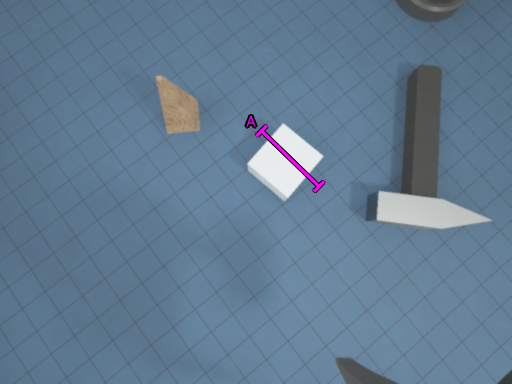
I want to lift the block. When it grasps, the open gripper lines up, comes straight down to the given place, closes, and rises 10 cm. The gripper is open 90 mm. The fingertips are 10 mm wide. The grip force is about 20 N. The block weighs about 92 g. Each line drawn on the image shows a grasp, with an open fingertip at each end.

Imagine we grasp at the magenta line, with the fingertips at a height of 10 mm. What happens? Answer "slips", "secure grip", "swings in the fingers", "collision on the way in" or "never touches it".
secure grip

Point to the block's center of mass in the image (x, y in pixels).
(283, 163)
